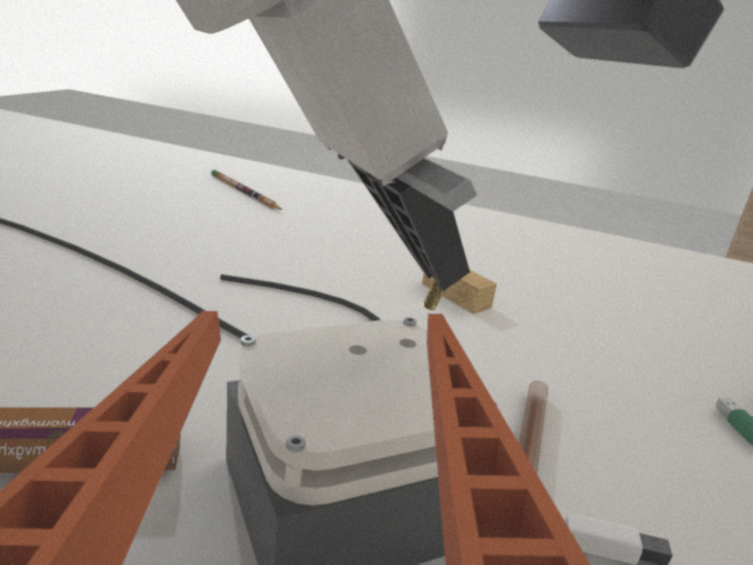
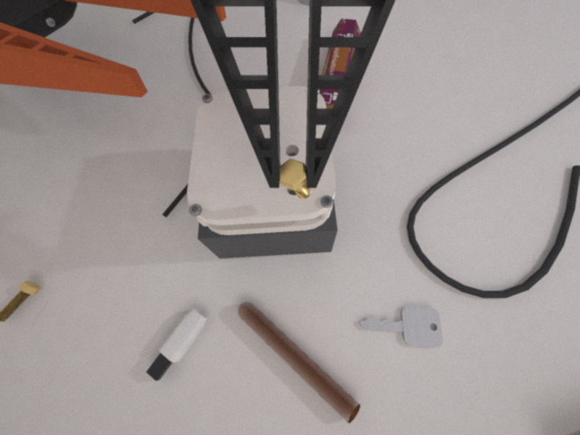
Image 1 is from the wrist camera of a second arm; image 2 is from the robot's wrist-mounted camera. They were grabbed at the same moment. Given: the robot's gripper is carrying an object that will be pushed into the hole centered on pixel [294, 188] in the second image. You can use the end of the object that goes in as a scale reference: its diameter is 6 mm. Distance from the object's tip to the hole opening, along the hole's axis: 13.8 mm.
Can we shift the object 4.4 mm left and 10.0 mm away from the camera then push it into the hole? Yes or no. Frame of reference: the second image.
No. Swing the object's rear end 10° right and 11° away from the camera, pivoting on its leading end. Then make that move, and push it straight in.
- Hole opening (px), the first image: (407, 343)
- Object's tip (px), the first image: (428, 306)
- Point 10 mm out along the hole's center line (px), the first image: (411, 322)
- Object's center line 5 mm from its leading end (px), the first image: (433, 297)
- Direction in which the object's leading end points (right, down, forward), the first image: [-0.36, 0.81, 0.46]
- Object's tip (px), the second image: (303, 192)
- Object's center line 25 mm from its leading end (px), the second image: (291, 172)
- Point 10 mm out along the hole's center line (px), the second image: (293, 177)
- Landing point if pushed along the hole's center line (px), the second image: (304, 206)
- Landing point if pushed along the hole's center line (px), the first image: (423, 335)
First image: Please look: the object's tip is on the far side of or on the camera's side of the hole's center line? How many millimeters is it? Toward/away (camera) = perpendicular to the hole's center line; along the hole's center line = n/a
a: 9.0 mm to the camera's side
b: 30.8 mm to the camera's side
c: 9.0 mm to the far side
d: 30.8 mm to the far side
c
